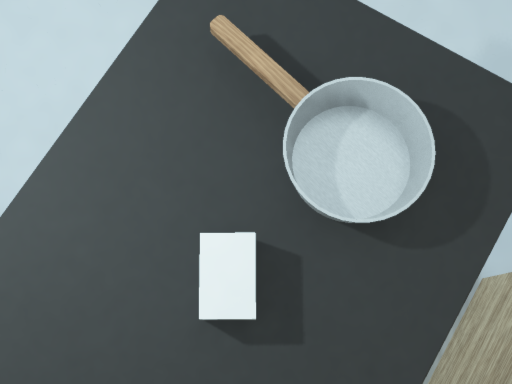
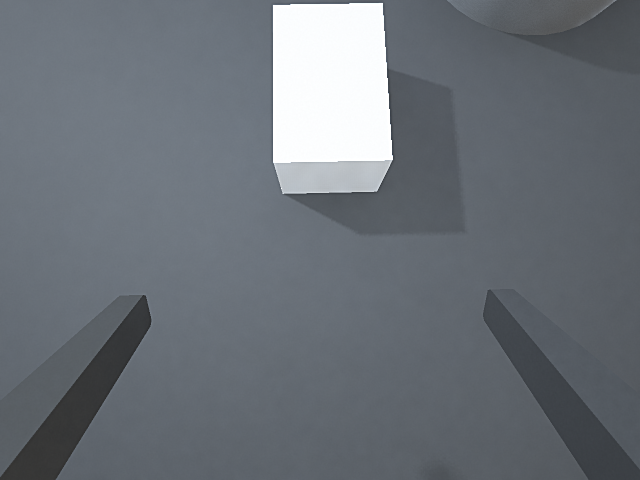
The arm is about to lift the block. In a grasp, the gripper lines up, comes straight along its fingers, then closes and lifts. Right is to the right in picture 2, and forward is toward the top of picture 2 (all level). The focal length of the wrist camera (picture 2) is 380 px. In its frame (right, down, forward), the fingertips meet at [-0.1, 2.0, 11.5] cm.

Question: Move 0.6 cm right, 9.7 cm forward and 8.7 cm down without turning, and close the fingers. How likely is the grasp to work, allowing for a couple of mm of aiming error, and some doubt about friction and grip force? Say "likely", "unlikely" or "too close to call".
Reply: likely
